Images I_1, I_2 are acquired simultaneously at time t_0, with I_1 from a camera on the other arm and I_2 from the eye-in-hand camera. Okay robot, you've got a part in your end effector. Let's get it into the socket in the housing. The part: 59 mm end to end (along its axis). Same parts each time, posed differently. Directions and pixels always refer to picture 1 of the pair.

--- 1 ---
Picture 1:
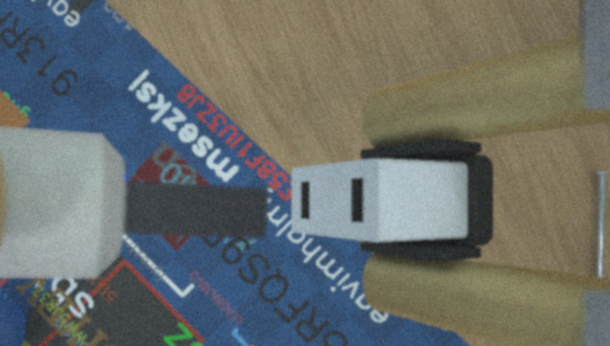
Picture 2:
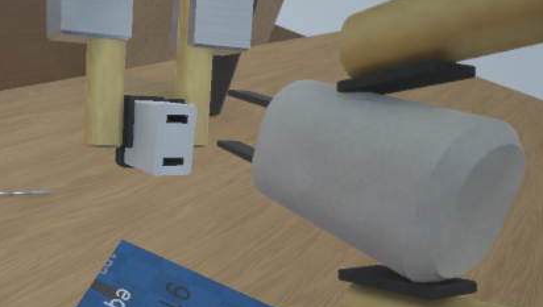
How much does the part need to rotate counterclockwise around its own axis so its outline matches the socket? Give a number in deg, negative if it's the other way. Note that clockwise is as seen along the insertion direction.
1.2
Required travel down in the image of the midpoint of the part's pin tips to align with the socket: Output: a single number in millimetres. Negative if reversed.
-2
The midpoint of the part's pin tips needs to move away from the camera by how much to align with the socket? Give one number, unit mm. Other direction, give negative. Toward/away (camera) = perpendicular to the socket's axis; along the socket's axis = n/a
9
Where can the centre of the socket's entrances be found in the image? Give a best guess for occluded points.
(329, 200)
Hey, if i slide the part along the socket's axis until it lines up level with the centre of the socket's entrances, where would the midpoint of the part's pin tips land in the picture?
(368, 209)
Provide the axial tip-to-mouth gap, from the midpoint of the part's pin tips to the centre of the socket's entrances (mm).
23

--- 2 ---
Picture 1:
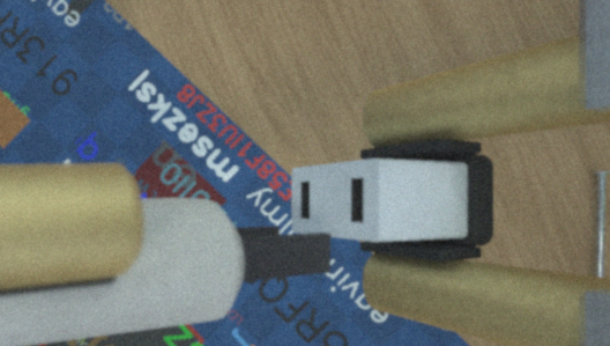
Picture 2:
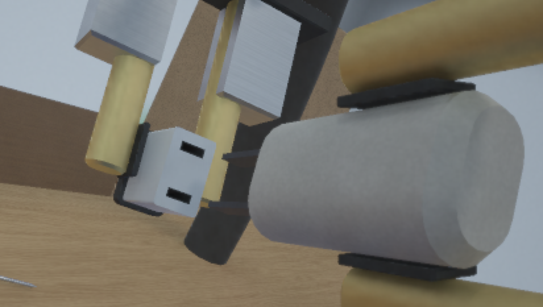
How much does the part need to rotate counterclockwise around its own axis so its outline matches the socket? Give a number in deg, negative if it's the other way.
1.5
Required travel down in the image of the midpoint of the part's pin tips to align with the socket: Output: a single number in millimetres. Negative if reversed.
-8
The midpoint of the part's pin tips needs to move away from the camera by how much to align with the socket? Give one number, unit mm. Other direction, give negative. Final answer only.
-1
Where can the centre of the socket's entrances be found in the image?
(329, 200)
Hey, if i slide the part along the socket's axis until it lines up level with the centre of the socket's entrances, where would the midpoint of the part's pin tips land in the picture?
(327, 245)
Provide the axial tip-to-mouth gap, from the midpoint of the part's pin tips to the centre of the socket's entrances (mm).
6

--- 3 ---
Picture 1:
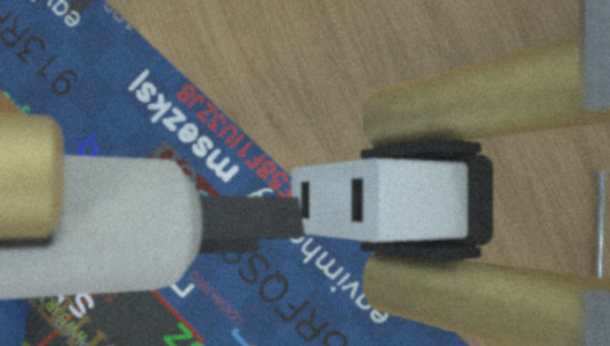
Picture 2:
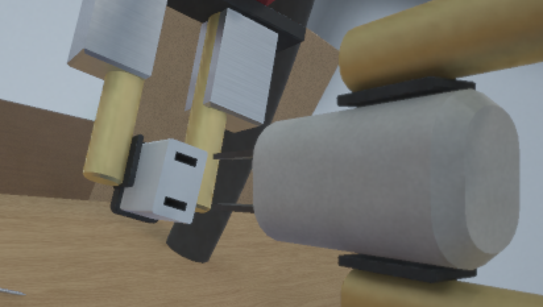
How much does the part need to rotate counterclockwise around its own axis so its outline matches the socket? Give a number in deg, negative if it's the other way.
-16.3
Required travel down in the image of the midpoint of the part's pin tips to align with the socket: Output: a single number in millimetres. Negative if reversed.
-5
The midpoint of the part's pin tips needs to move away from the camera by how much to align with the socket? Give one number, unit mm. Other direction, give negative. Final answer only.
1
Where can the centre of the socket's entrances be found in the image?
(329, 200)
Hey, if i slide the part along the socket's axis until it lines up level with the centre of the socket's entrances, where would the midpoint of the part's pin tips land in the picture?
(333, 225)
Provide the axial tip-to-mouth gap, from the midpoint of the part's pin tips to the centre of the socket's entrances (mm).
12
